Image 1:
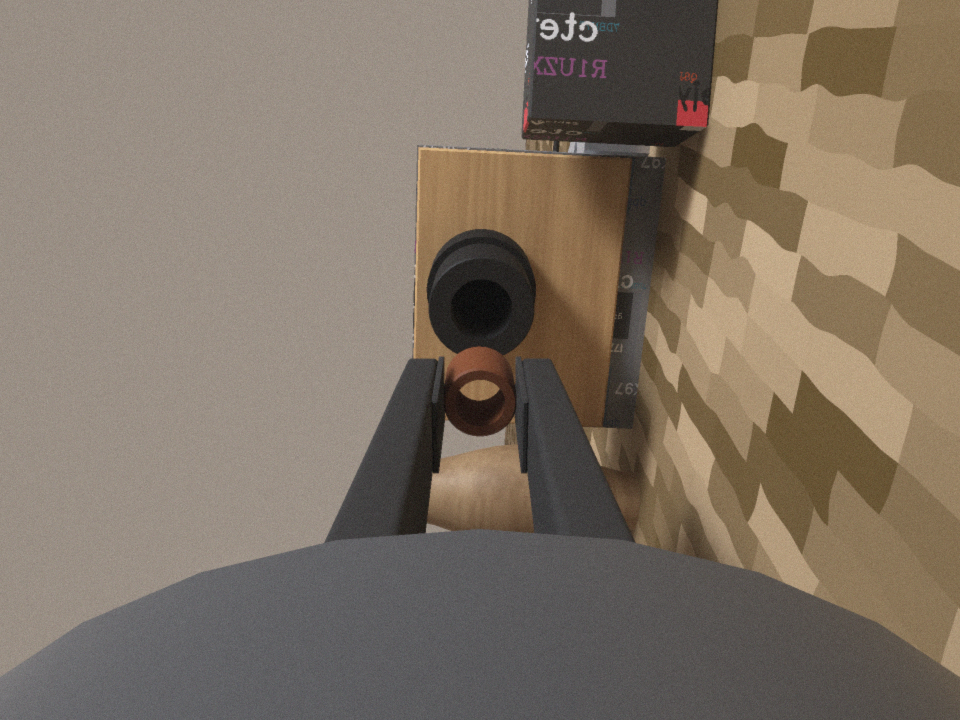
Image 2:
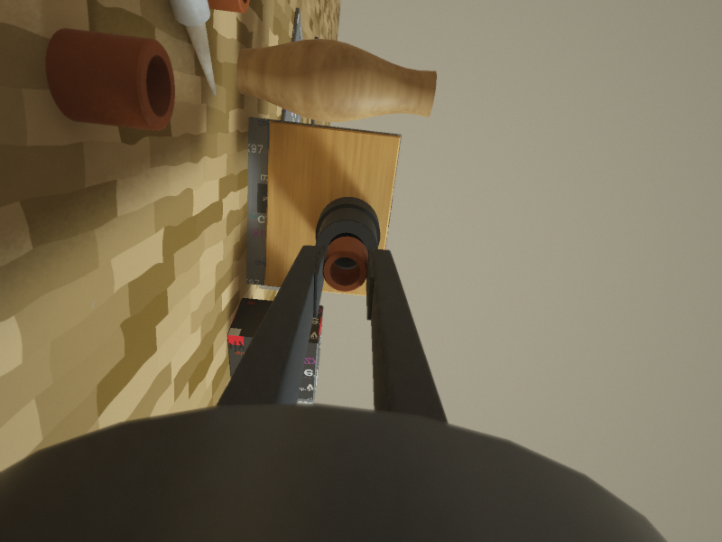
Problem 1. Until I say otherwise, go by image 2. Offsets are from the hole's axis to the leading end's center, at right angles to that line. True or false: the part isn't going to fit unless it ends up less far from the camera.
False
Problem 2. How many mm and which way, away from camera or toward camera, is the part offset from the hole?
9.1 mm toward the camera.
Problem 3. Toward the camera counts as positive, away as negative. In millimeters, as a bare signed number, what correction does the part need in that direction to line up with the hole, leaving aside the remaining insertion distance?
-9.1
